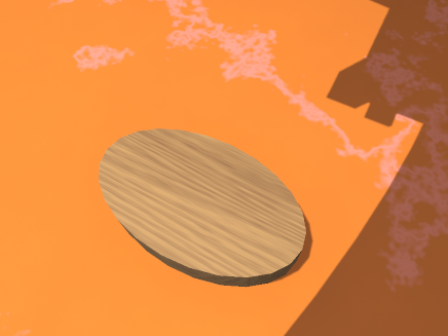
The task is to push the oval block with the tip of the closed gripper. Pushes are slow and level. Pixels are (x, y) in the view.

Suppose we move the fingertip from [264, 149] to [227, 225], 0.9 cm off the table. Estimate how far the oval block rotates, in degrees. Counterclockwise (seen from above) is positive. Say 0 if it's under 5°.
-25
